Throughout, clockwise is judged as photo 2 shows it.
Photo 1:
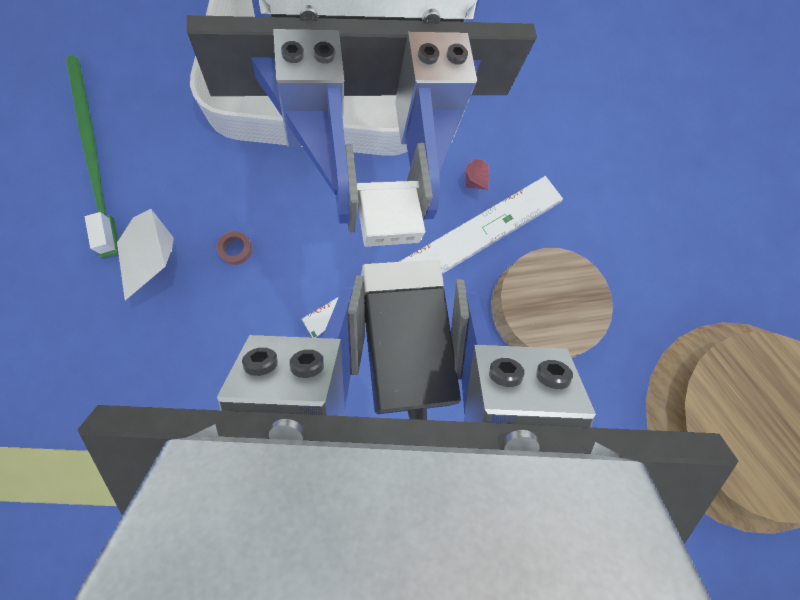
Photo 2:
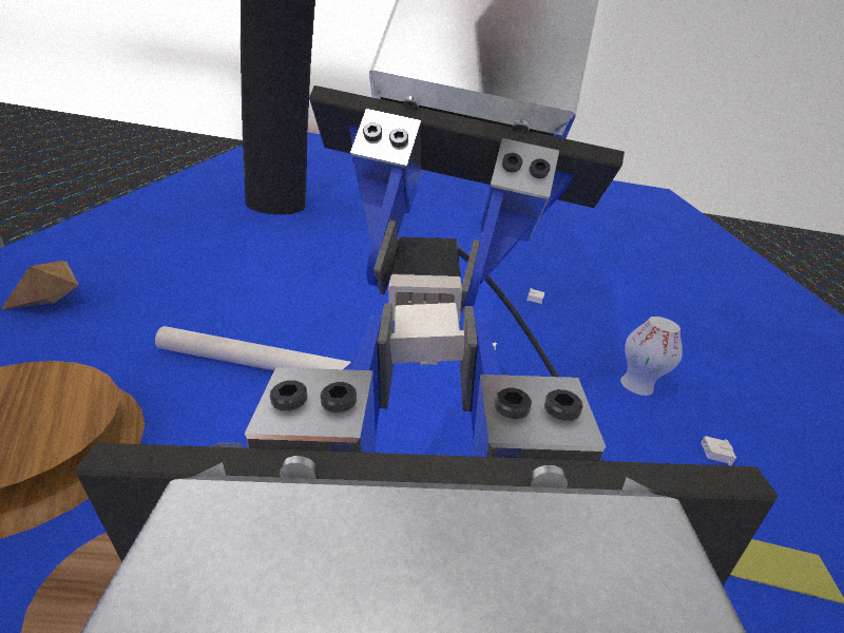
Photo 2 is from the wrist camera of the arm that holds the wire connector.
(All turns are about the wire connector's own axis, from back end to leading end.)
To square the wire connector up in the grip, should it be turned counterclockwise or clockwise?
Clockwise
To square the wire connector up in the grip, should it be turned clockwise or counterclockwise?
Clockwise
